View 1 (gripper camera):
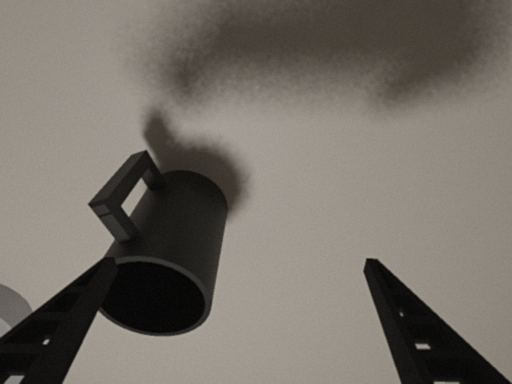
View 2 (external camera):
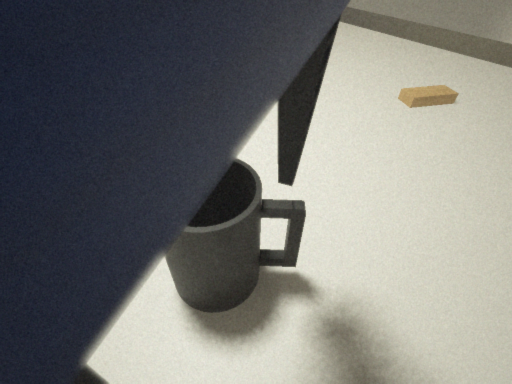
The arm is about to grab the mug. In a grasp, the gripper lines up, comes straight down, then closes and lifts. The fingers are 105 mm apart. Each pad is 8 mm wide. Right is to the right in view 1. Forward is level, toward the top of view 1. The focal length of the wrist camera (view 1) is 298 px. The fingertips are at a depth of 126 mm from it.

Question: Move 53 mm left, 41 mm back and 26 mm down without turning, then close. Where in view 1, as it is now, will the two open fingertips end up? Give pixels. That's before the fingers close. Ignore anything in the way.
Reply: (61, 280) and (243, 281)

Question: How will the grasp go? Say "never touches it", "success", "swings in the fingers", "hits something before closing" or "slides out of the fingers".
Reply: success
